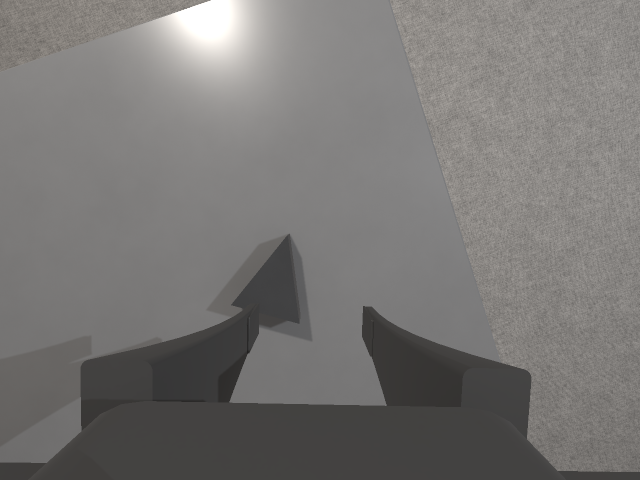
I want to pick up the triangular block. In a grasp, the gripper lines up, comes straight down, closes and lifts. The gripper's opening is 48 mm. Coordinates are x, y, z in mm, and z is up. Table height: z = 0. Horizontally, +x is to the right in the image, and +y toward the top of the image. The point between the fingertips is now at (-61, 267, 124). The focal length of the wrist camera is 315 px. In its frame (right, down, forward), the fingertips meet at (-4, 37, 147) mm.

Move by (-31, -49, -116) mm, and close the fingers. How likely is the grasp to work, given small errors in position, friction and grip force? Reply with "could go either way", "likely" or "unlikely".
unlikely

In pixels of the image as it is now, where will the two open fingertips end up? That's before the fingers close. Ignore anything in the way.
(246, 333) and (303, 334)

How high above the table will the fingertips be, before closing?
8 mm

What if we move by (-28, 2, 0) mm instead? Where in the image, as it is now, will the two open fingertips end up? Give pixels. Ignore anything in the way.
(198, 314) and (302, 317)

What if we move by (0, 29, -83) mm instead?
(278, 243) and (345, 245)

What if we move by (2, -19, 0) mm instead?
(264, 358) and (366, 360)

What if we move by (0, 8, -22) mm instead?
(266, 291) and (356, 294)
